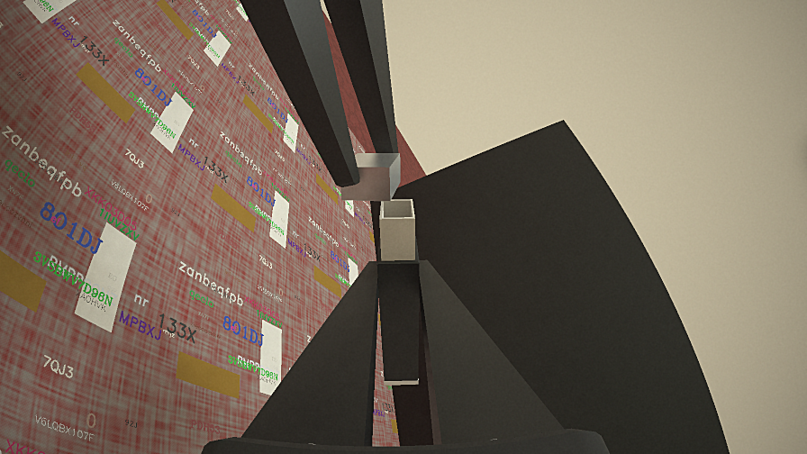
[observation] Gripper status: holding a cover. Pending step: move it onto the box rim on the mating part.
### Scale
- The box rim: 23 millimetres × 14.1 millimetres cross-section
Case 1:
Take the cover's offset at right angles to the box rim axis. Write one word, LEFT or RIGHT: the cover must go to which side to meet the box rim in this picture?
RIGHT
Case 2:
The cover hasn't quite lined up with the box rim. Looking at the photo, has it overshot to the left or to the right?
It has overshot to the left.
